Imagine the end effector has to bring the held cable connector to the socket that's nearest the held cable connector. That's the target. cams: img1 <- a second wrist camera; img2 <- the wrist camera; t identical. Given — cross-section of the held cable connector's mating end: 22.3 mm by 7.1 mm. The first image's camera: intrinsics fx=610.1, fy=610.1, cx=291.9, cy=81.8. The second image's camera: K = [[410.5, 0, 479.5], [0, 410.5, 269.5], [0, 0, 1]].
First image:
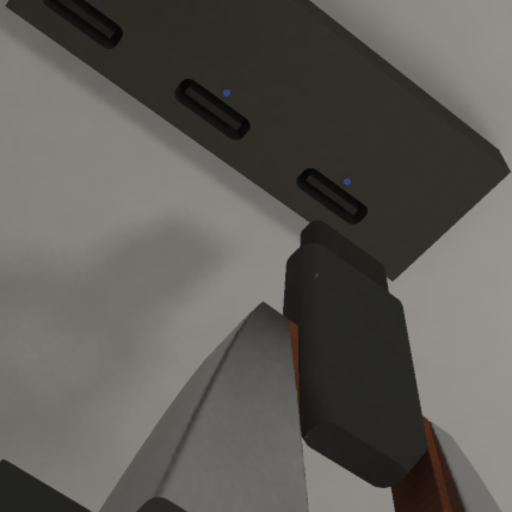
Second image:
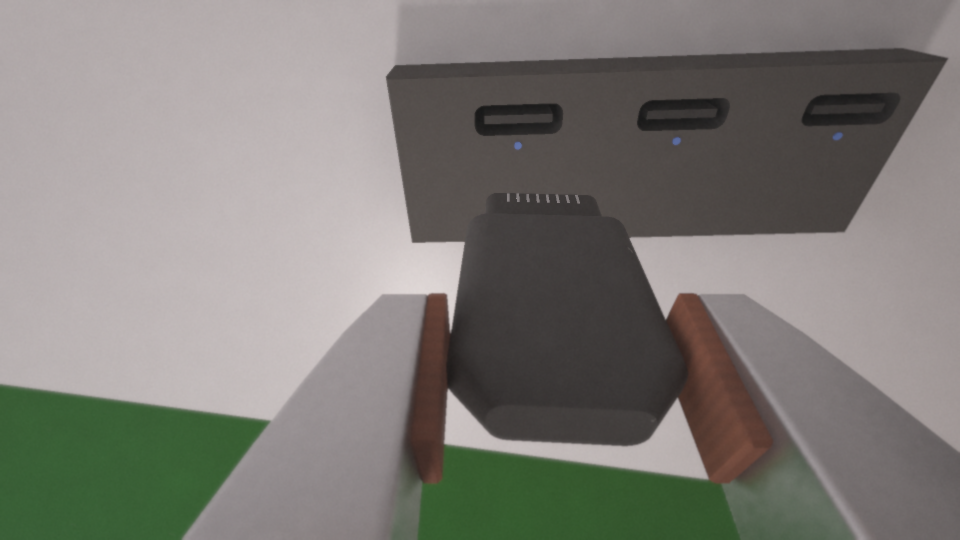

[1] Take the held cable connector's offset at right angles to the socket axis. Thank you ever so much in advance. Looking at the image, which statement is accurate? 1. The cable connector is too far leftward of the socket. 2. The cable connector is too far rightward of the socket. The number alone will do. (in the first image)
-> 2
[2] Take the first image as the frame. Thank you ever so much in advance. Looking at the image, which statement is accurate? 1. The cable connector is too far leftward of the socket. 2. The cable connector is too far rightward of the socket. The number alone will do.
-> 2
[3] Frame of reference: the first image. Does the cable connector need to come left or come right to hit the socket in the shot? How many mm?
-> Left, 2.8 mm
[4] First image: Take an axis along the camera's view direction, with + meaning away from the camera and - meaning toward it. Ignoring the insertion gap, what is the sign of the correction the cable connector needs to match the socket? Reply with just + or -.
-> +
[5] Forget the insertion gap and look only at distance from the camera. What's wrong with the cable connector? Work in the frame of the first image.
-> Too close to the camera.
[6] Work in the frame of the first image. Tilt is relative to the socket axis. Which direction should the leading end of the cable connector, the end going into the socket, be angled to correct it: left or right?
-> right
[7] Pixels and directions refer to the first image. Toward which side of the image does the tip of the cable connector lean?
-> Left
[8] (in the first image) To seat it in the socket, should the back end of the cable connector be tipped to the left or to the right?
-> left
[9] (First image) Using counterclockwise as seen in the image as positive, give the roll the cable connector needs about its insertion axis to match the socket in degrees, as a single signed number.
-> 2
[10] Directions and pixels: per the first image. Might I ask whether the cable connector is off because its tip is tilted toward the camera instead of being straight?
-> Yes
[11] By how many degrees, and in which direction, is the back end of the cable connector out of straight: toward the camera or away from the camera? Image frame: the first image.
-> 2°, away from the camera
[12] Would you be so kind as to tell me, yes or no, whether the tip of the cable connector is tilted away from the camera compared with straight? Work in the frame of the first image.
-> No
